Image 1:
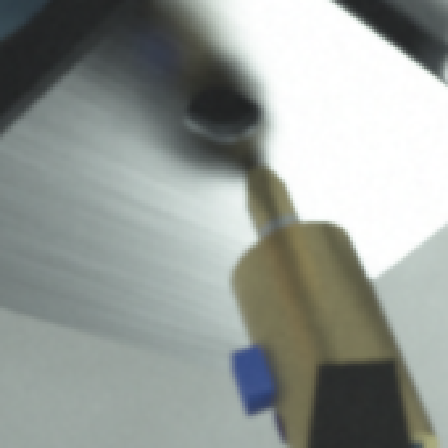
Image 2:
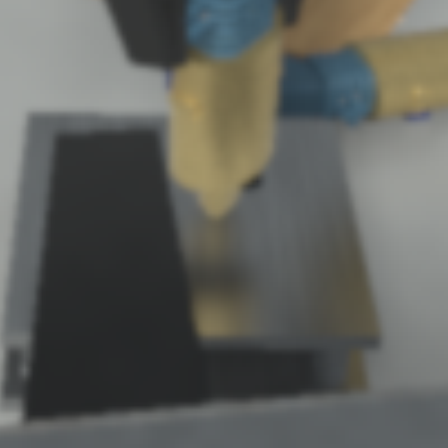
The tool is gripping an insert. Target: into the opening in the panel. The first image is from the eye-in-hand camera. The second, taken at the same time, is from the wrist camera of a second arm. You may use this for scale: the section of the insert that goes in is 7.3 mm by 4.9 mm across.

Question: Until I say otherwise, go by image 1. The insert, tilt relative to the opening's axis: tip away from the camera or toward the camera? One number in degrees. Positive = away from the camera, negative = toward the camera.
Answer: -10
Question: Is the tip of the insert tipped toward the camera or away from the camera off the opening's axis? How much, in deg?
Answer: 10° toward
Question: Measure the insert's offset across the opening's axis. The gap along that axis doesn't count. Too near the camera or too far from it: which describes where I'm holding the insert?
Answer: Too far from it.
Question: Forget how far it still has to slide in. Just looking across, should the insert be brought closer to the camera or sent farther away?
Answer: closer
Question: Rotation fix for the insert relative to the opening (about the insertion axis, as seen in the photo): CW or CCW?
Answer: CCW
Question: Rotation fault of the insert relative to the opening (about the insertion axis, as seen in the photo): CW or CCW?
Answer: CW
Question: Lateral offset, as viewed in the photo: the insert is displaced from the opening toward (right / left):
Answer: Right
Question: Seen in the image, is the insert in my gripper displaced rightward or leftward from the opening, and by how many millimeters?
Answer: Rightward, 1.5 mm
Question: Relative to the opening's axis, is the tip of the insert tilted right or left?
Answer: Left
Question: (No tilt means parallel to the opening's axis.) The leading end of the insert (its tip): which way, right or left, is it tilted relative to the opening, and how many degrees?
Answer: Left, 3°
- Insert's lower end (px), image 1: (259, 177)
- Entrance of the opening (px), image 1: (224, 115)
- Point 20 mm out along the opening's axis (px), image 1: (270, 260)
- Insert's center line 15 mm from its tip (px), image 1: (302, 289)
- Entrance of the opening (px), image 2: (244, 173)
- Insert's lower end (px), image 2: (219, 205)
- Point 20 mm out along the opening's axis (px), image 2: (255, 68)
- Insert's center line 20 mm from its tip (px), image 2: (224, 112)
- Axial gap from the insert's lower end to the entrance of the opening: 0.6 mm
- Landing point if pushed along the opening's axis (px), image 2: (219, 208)
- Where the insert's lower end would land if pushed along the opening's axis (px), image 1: (258, 173)
